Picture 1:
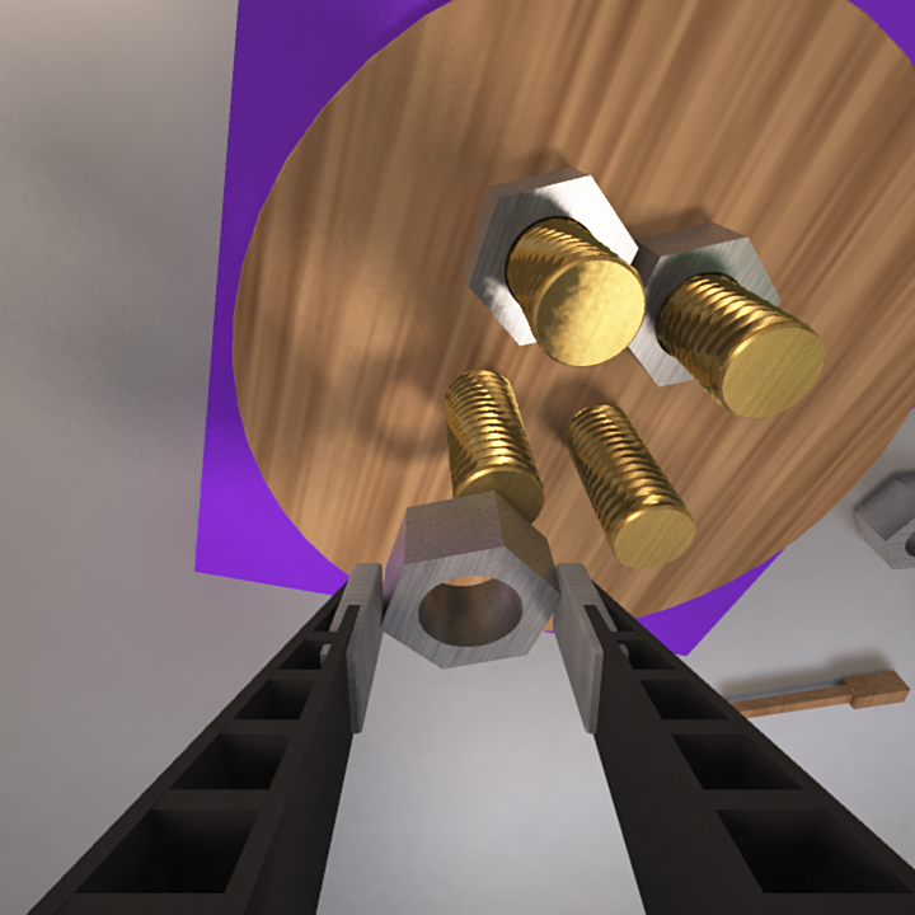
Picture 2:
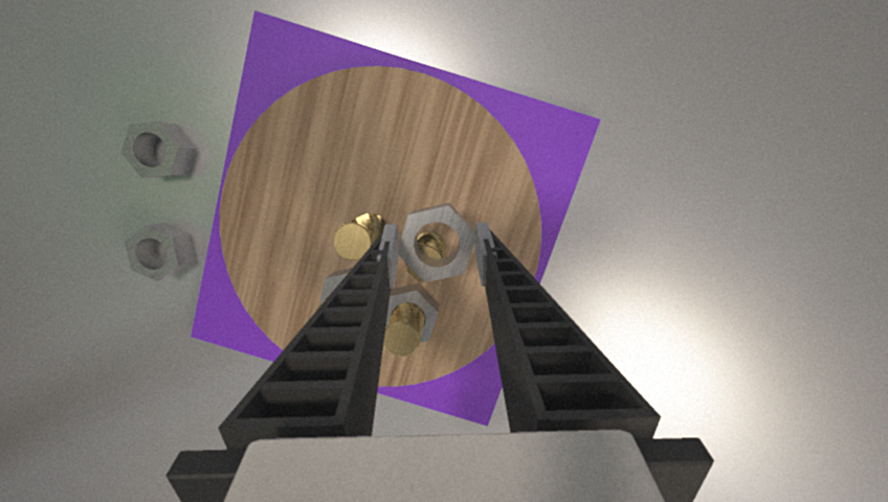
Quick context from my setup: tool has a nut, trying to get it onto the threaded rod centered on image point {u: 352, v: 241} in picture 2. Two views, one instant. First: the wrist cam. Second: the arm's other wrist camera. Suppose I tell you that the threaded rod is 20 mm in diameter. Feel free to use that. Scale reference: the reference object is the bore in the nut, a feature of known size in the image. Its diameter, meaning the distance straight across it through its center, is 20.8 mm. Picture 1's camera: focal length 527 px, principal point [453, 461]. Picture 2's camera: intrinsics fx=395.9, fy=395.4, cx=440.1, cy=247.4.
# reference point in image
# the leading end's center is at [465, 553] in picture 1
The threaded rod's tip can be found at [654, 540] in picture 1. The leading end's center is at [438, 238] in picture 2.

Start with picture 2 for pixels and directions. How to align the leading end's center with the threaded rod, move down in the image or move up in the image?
down

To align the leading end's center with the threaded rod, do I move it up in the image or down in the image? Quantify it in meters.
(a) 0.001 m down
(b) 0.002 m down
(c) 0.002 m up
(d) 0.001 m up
b
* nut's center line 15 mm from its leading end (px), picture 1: [469, 605]
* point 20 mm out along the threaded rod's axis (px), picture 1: [691, 610]
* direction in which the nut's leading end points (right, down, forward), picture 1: [-0.04, -0.55, 0.83]
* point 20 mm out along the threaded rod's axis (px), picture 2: [340, 249]
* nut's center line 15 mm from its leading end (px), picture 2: [436, 244]
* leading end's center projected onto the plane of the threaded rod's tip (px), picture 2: [438, 238]
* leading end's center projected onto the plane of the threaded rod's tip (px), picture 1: [464, 551]

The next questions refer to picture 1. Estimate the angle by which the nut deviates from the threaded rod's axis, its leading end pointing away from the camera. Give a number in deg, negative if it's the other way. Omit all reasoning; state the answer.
+1
